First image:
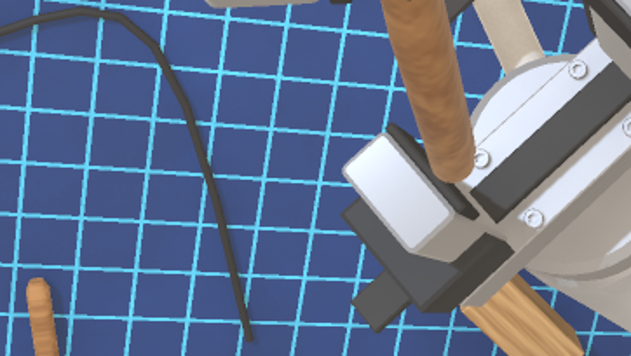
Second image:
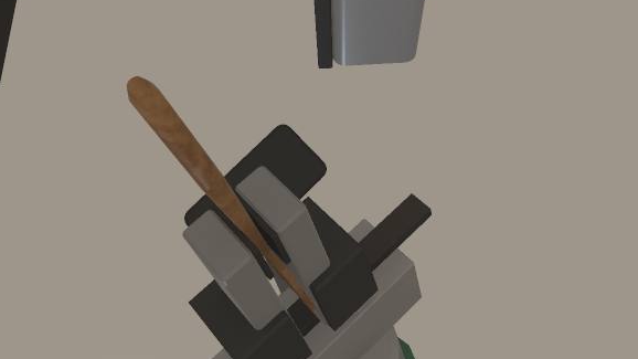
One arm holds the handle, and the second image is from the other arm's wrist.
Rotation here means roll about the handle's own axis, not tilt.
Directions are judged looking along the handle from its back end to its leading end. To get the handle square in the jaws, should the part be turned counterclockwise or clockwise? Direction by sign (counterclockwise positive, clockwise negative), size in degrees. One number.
0
